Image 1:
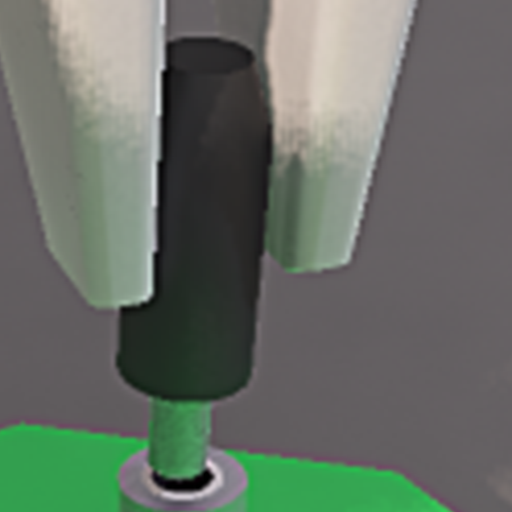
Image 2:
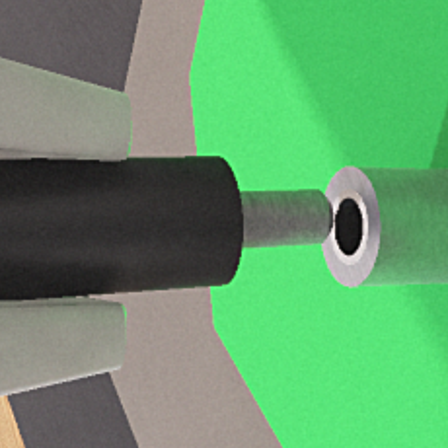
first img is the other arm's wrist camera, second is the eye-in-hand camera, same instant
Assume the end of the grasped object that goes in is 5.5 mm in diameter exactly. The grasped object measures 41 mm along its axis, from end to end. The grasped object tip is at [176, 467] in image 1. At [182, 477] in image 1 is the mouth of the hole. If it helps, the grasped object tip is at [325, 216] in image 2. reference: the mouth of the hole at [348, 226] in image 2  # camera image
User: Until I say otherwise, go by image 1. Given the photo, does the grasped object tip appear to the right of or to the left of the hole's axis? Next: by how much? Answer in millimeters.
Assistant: 0.5 mm left
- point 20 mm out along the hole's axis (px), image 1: [184, 285]
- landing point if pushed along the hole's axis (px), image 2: [342, 216]
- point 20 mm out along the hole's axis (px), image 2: [154, 228]

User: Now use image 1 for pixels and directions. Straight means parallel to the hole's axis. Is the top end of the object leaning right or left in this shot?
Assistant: Right.

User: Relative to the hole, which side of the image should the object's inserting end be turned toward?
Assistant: Right

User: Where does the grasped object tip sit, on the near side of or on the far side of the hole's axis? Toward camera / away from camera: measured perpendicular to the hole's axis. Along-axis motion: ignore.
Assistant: near side
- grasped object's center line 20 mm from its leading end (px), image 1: [190, 278]
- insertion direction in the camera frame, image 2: [0.85, -0.02, 0.53]
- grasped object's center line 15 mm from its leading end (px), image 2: [178, 222]

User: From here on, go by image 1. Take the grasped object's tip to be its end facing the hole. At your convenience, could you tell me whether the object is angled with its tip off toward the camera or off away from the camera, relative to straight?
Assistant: Away

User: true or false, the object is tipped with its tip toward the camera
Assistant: false
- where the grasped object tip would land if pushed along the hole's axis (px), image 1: [176, 485]

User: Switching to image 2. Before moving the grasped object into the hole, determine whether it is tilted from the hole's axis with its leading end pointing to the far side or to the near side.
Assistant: near side
